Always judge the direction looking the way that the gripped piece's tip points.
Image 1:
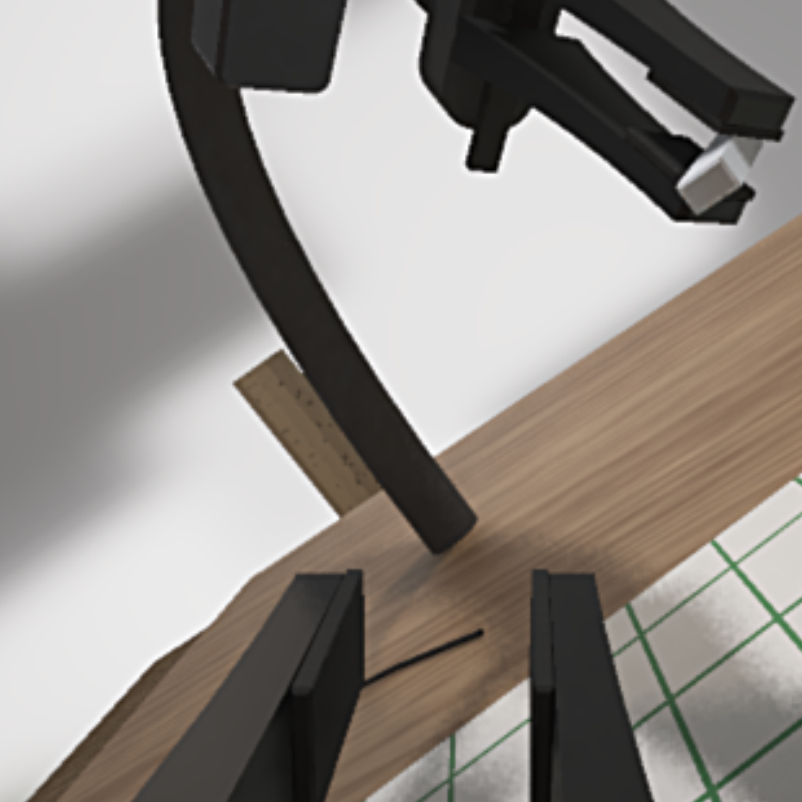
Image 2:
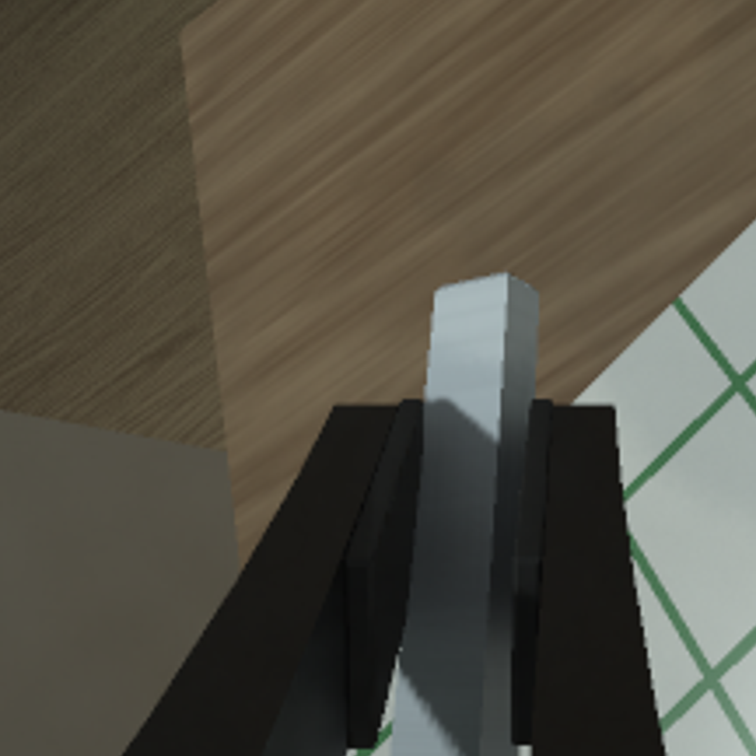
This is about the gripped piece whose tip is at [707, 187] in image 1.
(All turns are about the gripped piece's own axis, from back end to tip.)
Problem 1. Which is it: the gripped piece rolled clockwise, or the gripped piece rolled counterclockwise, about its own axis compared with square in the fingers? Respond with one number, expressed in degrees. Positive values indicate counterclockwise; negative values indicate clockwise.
31.3
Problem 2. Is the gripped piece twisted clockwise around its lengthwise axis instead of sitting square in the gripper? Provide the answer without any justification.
no
